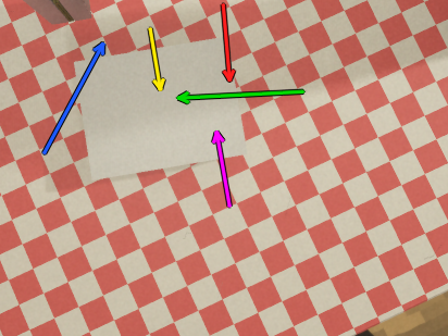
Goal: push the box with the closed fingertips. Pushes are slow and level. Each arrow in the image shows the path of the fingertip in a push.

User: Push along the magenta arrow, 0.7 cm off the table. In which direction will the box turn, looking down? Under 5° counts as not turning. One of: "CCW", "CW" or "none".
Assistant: CCW

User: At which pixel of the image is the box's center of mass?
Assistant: (161, 110)

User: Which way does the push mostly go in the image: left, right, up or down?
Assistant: up

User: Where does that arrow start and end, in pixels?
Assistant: From (229, 205) to (216, 132)
